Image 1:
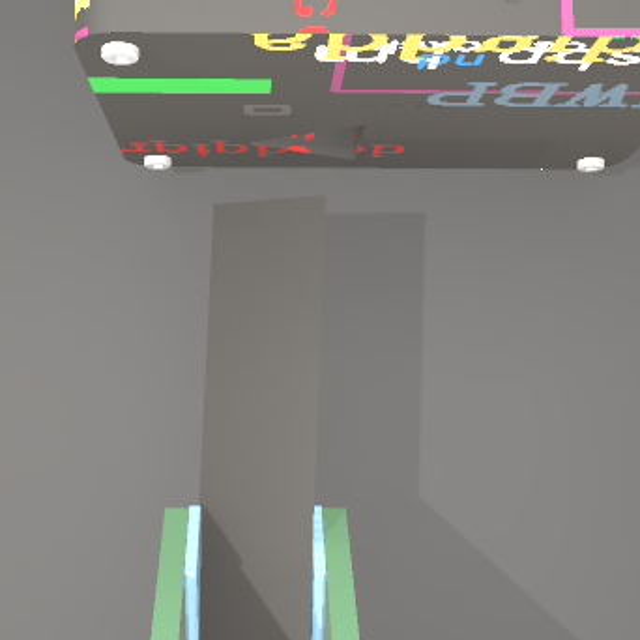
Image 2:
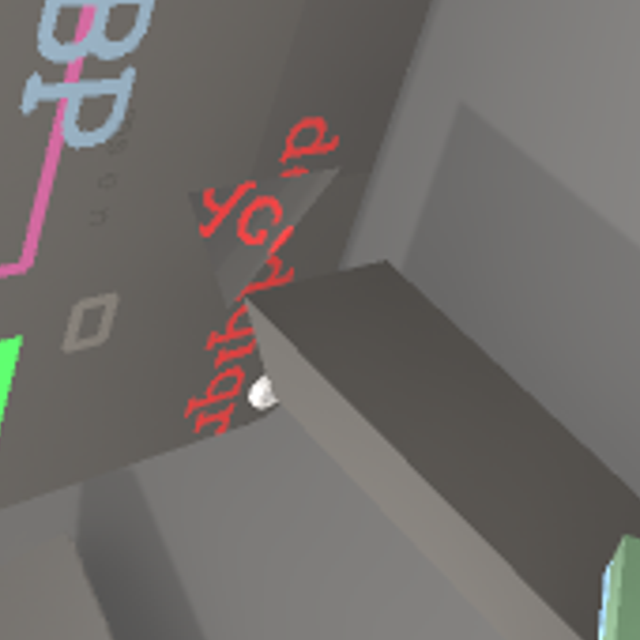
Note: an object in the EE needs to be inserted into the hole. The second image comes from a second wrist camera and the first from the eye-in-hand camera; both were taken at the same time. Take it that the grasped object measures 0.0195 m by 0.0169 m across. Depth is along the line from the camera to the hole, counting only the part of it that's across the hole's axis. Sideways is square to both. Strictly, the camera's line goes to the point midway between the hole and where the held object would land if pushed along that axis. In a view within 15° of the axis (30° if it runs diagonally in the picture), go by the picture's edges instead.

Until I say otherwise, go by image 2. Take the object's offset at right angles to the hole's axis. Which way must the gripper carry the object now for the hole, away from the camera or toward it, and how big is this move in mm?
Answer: Toward the camera, 4.2 mm.
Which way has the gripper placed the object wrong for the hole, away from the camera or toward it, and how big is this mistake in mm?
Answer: Away from the camera, 4.2 mm.
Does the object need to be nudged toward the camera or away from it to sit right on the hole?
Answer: Toward it
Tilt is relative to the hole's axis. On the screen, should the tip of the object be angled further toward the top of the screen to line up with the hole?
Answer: No
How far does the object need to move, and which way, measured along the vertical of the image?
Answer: 3.8 mm toward the top
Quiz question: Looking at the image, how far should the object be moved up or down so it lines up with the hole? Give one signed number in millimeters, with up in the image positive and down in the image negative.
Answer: +3.8 mm
